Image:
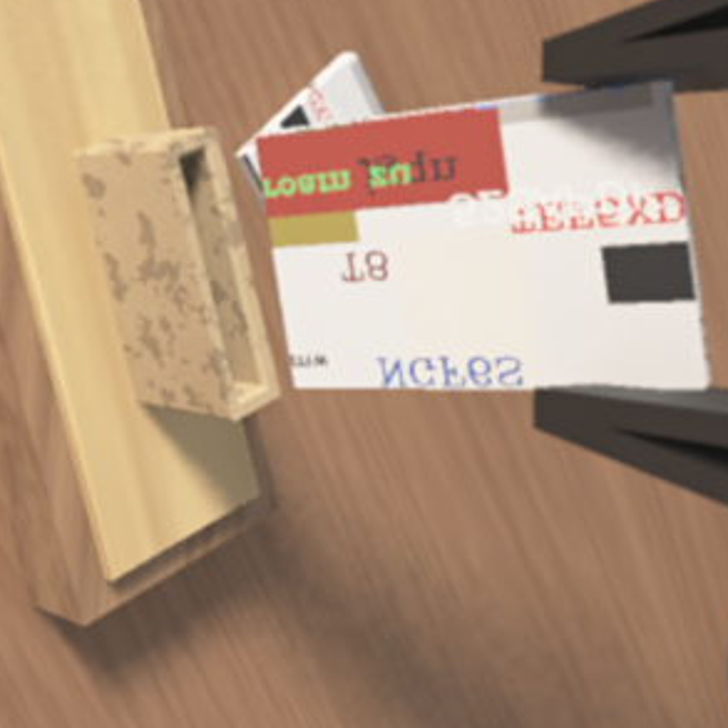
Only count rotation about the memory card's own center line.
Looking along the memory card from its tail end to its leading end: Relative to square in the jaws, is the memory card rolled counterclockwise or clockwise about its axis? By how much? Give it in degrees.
Counterclockwise, 12°
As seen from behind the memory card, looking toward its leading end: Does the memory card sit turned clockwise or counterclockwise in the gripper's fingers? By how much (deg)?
Counterclockwise, 12°
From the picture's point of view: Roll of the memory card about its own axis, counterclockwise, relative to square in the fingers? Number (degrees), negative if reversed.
12
